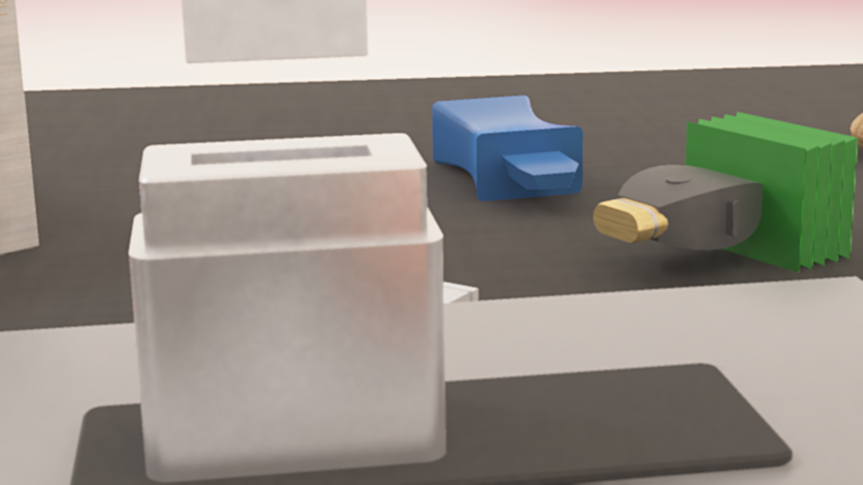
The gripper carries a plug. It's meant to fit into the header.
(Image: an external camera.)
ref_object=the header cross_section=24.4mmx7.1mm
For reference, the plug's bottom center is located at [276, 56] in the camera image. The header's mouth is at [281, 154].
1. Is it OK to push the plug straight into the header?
Yes. It's lined up and straight, so guide it straight in.
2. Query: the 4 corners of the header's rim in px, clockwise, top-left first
[190, 153], [367, 144], [373, 156], [190, 165]
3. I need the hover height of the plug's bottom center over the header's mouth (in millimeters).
13.5
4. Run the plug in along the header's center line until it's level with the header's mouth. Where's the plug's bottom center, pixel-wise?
[281, 154]
